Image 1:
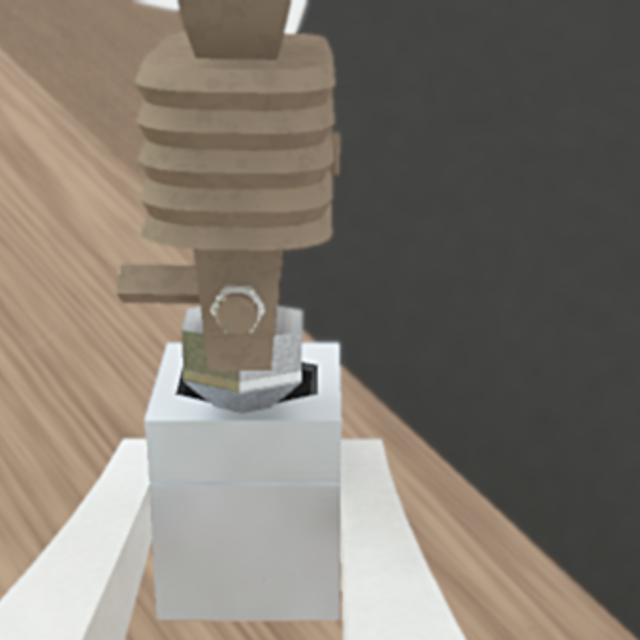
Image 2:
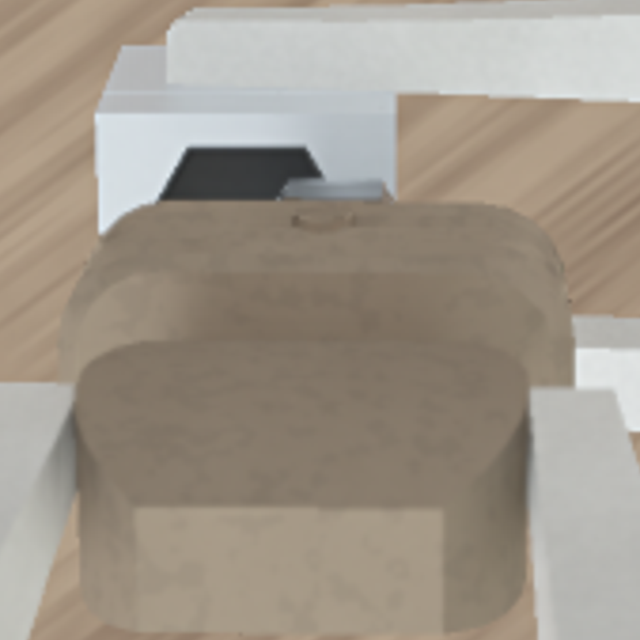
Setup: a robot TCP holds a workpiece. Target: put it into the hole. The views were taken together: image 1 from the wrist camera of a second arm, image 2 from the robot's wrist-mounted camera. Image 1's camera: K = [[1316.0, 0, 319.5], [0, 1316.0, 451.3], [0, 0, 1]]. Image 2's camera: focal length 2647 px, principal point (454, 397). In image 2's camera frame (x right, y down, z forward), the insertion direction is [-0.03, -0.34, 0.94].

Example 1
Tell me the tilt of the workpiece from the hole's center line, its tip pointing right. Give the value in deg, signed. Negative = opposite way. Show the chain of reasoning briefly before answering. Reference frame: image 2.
Tip at (338, 245)
50 mm back along its center line: (303, 478)
If it were straight, that would be at (332, 491)
The difference has a component of 29.8 px left
At about 17.55 px/mm, that's 29.8 / 17.55 = 1.7 mm
Its tail end leans asin(1.7 / 50) = 2° that way, so its tip points right
Answer: 2
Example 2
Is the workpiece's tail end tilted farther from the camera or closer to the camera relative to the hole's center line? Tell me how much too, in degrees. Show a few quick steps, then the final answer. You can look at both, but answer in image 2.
If it were straight, the workpiece would be seen about 16° from end-on
It's seen about 16° from end-on
Its tail end leans 16 - 16 = 0°
Answer: 0°
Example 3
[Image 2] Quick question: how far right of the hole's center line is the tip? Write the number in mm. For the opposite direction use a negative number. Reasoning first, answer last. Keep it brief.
Tip at (338, 245), hole at (248, 243)
Gap along the axis ≈ 0.2 mm
Pushed straight in, it lands at (338, 244)
Its miss has a component of 90.0 px right
Scale that way ≈ 13.38 px/mm
Offset = 90.0 / 13.38 = 6.7 mm
Answer: 6.7
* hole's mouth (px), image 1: (248, 379)
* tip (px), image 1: (243, 401)
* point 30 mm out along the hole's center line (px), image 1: (241, 96)
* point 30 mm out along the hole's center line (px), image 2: (230, 373)
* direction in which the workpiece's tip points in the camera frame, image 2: [0.00, -0.32, 0.95]
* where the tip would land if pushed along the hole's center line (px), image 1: (243, 403)
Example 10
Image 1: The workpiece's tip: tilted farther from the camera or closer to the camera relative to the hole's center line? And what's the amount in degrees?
closer, 2°
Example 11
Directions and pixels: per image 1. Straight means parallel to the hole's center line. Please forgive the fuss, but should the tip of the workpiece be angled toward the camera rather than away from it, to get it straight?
No
